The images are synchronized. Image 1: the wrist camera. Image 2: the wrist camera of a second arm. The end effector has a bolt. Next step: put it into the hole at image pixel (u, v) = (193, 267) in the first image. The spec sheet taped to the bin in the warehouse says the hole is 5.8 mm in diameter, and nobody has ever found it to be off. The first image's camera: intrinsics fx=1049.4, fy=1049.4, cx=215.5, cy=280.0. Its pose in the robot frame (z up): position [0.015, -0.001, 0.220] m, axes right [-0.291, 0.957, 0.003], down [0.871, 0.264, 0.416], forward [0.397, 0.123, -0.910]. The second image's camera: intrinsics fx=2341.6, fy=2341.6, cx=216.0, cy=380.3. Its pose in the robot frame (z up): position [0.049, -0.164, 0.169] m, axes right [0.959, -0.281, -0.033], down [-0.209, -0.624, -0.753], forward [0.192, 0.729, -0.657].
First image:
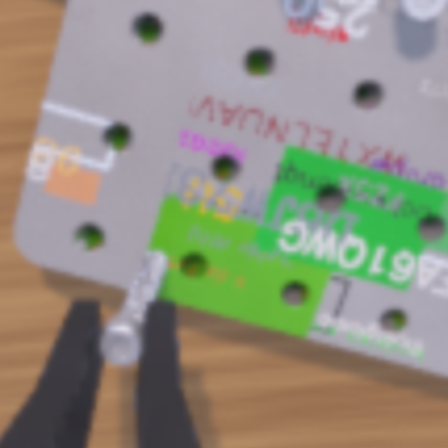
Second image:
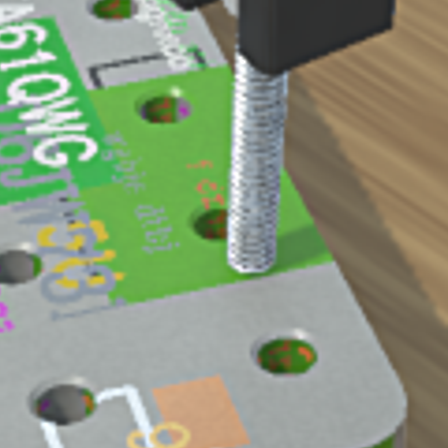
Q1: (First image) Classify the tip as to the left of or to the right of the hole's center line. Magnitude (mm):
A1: left, 8 mm
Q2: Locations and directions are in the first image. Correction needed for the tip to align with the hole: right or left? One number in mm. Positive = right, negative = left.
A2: 8
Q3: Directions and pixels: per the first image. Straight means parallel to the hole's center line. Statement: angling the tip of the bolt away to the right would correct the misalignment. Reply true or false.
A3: false
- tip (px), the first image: (155, 261)
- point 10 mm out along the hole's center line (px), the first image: (193, 287)
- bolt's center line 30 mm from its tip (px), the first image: (127, 329)
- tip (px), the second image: (250, 258)
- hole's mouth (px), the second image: (222, 220)
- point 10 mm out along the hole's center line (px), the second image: (219, 140)
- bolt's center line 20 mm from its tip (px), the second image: (259, 102)
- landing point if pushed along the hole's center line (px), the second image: (251, 265)
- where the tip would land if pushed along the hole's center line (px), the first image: (155, 259)
